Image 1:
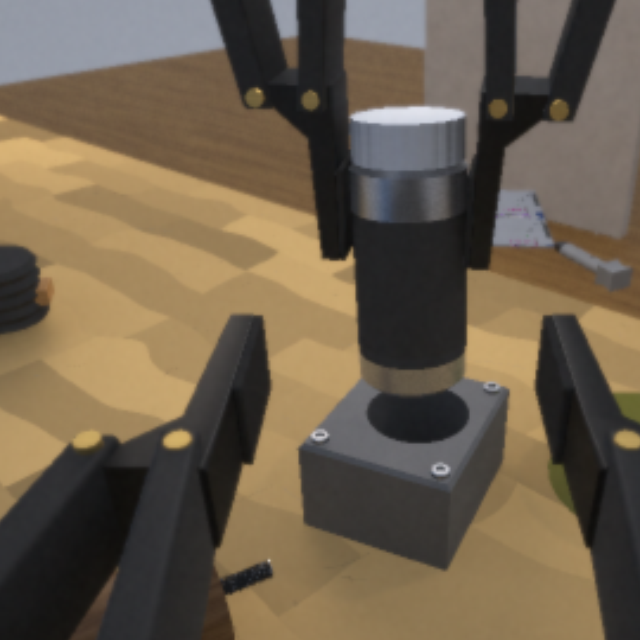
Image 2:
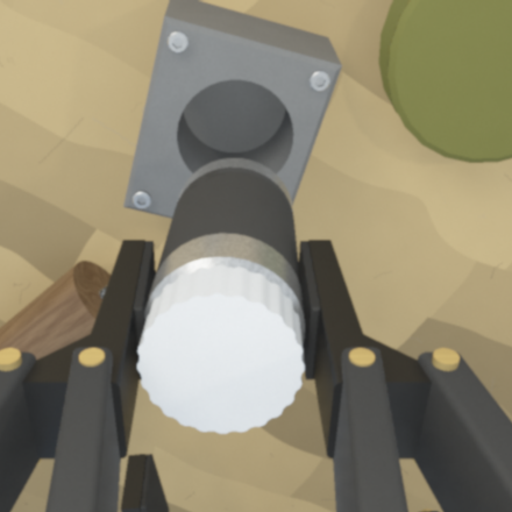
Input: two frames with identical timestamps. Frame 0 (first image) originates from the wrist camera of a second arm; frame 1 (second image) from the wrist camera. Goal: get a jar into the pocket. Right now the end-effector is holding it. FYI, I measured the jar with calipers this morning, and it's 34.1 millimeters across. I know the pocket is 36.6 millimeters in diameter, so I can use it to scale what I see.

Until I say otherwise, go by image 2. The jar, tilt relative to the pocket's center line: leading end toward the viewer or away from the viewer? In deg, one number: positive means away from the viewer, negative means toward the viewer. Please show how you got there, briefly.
Leading end at (234, 211)
50 mm back along its center line: (227, 291)
If it were straight, that would be at (236, 308)
The difference has a component of 16.0 px toward the viewer
At about 3.55 px/mm, that's 16.0 / 3.55 = 4.5 mm
Its tail end leans asin(4.5 / 50) = 5° that way, so its leading end points away from the viewer
Final answer: 5
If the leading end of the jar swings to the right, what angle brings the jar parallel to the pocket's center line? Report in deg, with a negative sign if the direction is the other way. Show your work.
Leading end at (234, 211)
50 mm back along its center line: (227, 291)
If it were straight, that would be at (236, 308)
The difference has a component of 9.0 px to the left
At about 4.28 px/mm, that's 9.0 / 4.28 = 2.1 mm
Its tail end leans asin(2.1 / 50) = 2° that way, so its leading end points to the right
Final answer: -2
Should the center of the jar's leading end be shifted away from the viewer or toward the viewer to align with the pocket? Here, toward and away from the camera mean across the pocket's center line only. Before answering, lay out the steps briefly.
Image 2: leading end at (234, 211), pocket at (235, 137)
Image 1: leading end at (413, 374), pocket at (418, 411)
Let g be the gap along the axis, d the offset away from image 2's camera, and s the offset to the right in image 2
s ≈ -0.6 mm
In image 2 it looks 21.4 mm out along the axis: 0.36 g + 0.93 d = 21.4
In image 1 it looks 11.9 mm out along the axis: 0.82 g - 0.58 d - 0.05 s = 11.9
Solving: g = 24.1 mm, d = 13.7 mm
Final answer: toward
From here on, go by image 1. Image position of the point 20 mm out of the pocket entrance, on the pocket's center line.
(419, 364)
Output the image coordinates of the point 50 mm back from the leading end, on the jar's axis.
(409, 224)
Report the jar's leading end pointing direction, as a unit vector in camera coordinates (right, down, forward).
[0.02, 0.90, 0.43]
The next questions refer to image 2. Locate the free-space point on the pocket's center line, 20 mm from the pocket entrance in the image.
(235, 163)
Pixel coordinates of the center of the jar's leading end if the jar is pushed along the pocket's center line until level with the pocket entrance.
(234, 177)
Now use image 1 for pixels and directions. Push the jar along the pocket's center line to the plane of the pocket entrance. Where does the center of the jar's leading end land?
(412, 434)
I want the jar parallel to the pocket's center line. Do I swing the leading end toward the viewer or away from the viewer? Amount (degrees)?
away, 5 degrees
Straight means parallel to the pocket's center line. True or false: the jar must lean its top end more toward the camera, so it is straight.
True
